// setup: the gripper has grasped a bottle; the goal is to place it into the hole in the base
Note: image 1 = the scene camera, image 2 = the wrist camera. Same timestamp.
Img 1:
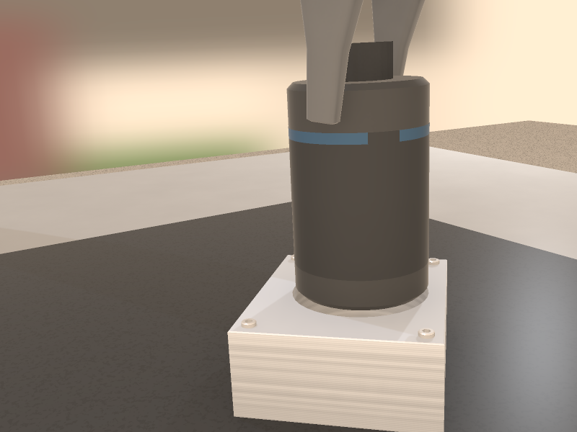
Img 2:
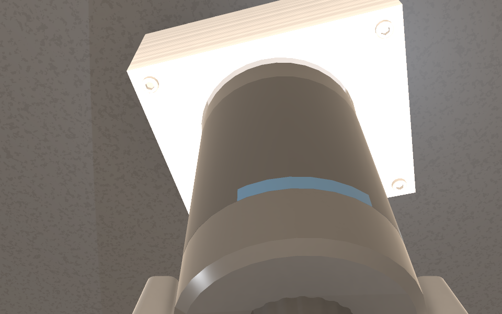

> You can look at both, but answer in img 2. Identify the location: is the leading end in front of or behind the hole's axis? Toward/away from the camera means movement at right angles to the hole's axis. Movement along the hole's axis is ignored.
In front
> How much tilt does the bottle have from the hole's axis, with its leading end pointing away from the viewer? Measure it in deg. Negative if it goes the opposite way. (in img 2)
0
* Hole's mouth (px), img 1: x=359, y=290
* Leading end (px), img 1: x=361, y=286
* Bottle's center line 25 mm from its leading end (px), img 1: x=359, y=220
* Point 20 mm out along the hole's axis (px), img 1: x=358, y=237
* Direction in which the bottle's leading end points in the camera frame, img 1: [0.05, 0.97, 0.25]
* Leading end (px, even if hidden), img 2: x=279, y=130
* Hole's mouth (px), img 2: x=278, y=130
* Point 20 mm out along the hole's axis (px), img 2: x=282, y=166
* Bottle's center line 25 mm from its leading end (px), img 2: x=283, y=178
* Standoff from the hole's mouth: 1.4 mm
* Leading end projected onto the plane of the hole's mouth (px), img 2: x=278, y=128
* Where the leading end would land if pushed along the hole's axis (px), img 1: x=361, y=290
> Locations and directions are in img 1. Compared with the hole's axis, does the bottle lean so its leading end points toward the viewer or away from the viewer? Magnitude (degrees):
0°
